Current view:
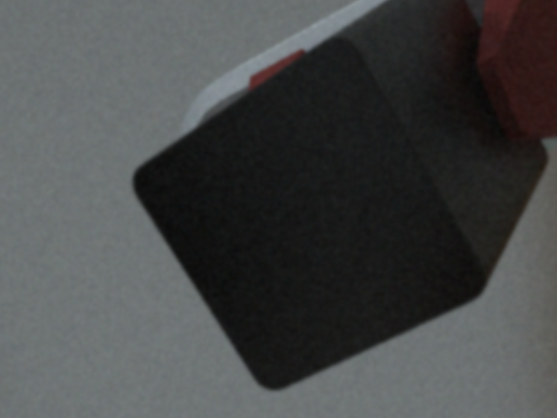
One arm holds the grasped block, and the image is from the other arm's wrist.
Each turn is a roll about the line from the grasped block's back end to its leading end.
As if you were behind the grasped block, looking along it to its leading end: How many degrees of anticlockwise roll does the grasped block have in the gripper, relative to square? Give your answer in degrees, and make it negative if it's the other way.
-5.7
